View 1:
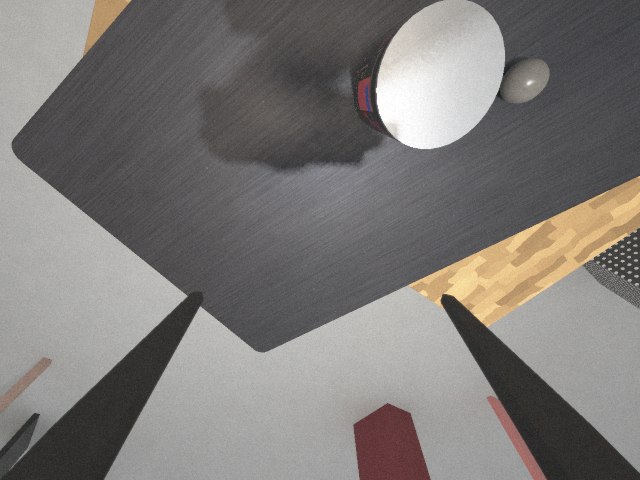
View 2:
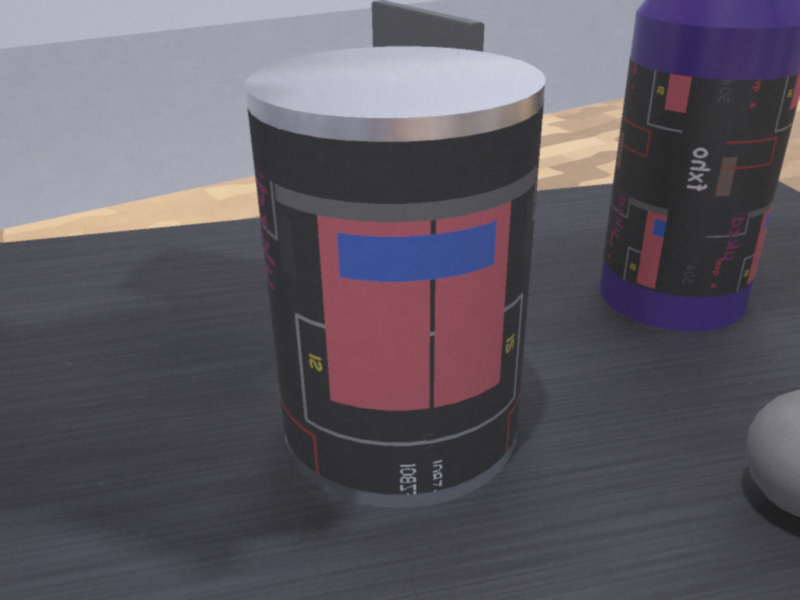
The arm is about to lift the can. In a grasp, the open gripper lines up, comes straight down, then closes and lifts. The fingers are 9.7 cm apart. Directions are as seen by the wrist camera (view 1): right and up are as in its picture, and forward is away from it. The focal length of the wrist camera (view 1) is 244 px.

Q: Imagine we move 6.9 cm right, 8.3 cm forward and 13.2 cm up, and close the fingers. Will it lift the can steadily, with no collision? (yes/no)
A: yes

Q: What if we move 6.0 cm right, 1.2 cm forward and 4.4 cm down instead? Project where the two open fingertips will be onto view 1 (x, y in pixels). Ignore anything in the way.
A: (349, 385) and (559, 386)

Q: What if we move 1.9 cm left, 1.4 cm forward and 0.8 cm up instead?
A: (177, 270) and (386, 273)

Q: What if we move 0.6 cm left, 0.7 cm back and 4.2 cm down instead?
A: (177, 411) and (433, 410)

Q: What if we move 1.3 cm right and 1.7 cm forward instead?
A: (248, 286) and (451, 289)

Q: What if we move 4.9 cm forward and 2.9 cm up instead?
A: (241, 228) and (401, 231)

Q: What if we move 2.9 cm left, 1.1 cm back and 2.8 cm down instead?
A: (106, 380) and (378, 381)

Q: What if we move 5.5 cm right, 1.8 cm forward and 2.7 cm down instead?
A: (337, 343) and (537, 345)
